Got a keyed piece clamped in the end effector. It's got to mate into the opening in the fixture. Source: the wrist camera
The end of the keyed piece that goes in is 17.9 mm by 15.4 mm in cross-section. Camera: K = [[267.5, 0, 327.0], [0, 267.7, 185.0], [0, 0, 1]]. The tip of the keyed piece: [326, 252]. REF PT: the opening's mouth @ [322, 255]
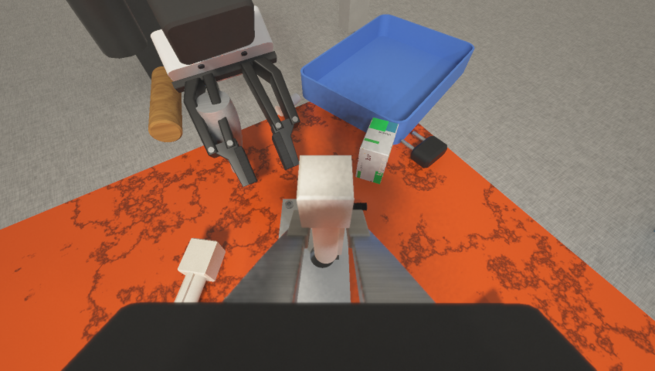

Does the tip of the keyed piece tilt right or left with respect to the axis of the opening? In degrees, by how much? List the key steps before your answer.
Tip at [326, 252]
50 mm back along its center line: [325, 217]
If it were straight, that would be at [325, 217]
The difference has a component of 0.2 px left
At about 1.96 px/mm, that's 0.2 / 1.96 = 0.1 mm
Its rear end leans asin(0.1 / 50) = 0° that way
Answer: 0°
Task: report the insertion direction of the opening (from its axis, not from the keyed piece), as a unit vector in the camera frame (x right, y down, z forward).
[0.00, 0.56, 0.83]
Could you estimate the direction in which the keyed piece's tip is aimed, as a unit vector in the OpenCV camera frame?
[0.00, 0.56, 0.83]
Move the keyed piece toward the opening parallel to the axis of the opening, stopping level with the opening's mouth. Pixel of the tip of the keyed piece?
[326, 255]
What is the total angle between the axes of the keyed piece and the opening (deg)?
0°
